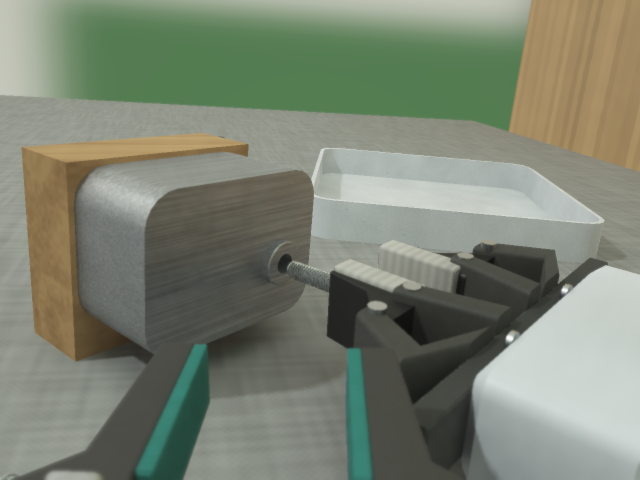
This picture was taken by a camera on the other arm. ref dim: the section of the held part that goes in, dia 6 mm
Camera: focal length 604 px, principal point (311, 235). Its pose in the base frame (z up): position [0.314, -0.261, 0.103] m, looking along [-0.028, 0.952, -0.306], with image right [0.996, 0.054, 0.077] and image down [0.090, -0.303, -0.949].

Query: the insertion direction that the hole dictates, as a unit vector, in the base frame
[-0.80, 0.61, 0.00]

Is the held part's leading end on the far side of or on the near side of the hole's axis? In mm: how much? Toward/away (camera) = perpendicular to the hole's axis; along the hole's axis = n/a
near side, 1 mm

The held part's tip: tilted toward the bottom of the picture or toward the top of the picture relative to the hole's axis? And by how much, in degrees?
down, 1°

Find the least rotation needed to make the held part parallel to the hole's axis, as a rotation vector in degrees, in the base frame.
[0, 0, -1]

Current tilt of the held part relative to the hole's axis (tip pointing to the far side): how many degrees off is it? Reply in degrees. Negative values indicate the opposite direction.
0
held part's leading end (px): (291, 269)
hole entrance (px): (284, 263)
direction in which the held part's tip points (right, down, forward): [-0.77, -0.24, 0.59]
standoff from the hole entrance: 4 mm
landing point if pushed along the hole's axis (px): (282, 265)
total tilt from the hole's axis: 1°
